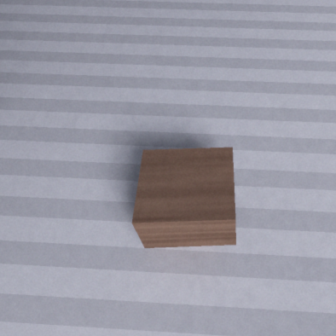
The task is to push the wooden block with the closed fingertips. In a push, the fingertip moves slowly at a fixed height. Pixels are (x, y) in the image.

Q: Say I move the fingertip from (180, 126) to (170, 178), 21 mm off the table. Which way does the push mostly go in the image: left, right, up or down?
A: down

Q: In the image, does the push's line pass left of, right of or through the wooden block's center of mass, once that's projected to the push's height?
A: Left of it

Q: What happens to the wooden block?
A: It slides, and turns counterclockwise by about 30° (seen from above).
